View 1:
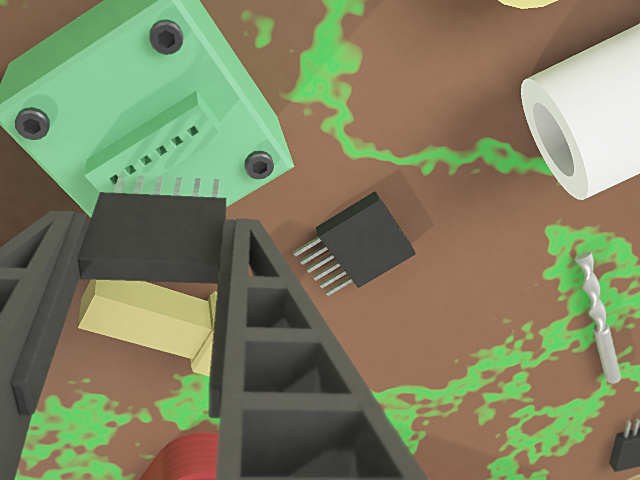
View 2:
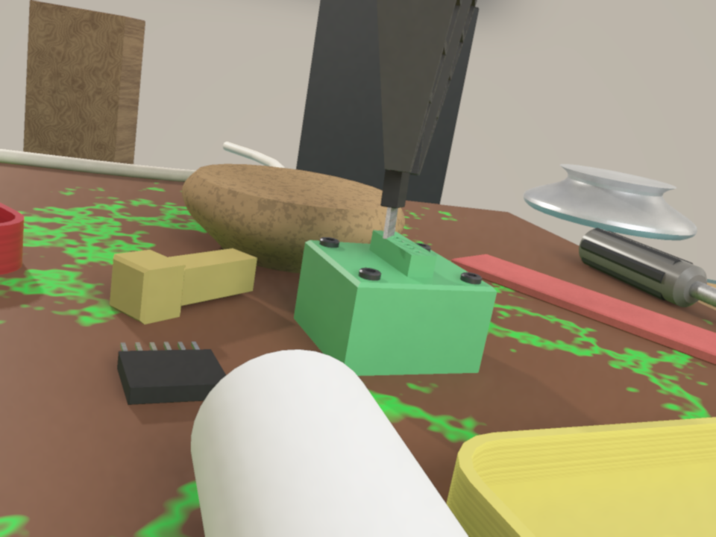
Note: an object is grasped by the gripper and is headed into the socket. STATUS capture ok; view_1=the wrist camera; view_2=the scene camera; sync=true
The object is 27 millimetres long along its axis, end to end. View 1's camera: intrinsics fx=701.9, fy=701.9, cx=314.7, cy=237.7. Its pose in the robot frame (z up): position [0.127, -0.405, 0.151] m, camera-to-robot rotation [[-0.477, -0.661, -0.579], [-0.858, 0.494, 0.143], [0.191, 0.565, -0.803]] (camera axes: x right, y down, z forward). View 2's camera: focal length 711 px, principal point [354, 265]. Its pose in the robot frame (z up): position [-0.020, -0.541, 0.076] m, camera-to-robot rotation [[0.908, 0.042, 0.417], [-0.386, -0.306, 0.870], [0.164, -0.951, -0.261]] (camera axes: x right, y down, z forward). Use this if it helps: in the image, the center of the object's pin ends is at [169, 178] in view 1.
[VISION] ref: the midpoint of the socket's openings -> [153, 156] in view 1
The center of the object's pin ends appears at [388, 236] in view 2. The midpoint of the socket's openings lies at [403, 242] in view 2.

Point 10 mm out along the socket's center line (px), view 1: [153, 183]
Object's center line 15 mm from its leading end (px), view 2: [396, 183]
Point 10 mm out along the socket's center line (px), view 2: [409, 208]
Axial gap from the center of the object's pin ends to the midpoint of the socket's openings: 1.5 mm
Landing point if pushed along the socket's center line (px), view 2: [387, 241]
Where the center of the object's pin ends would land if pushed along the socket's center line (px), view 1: [169, 175]

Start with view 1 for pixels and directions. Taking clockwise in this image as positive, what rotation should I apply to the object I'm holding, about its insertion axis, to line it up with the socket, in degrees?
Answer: -34°

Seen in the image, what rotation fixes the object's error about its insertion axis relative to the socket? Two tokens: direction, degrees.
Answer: anticlockwise 34

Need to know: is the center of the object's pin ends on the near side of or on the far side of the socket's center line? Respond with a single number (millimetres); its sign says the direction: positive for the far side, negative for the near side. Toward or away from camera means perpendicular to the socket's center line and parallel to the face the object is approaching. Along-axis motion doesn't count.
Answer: 4.1

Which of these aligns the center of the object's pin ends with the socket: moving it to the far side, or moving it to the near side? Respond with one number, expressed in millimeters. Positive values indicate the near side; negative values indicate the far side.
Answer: 4.1

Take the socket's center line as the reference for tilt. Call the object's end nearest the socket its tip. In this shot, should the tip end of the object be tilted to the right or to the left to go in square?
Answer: It should be tilted to the left.

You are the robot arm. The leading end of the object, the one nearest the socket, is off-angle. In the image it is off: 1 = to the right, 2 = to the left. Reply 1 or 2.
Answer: 1

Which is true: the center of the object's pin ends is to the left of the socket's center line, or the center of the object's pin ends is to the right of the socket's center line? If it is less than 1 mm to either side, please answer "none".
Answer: Right

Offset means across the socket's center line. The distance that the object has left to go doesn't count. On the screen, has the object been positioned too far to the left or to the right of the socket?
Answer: It has been positioned too far to the right.

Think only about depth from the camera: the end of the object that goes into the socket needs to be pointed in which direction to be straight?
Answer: Away from the camera
